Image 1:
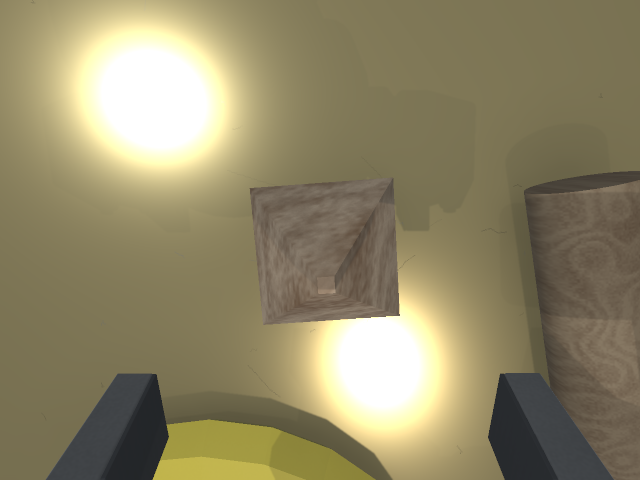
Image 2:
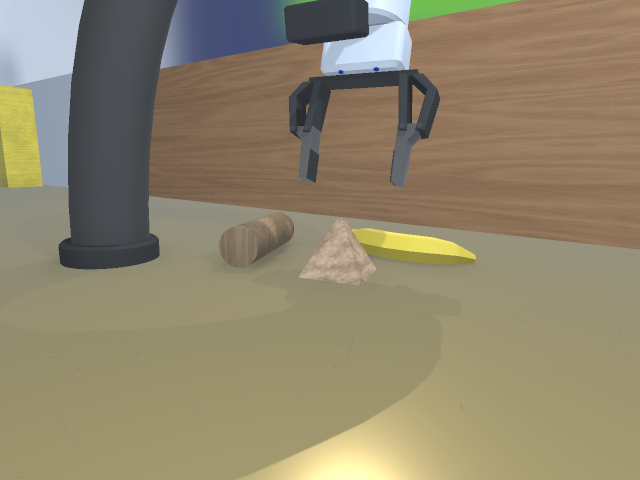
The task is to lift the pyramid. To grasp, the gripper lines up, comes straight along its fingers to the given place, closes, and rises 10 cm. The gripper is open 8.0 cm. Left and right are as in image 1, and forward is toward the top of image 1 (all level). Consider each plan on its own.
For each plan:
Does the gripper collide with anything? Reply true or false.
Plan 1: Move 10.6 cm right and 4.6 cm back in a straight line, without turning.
false
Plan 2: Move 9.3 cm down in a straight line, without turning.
true
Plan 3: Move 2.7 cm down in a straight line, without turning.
false
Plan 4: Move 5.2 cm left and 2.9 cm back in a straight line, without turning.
false
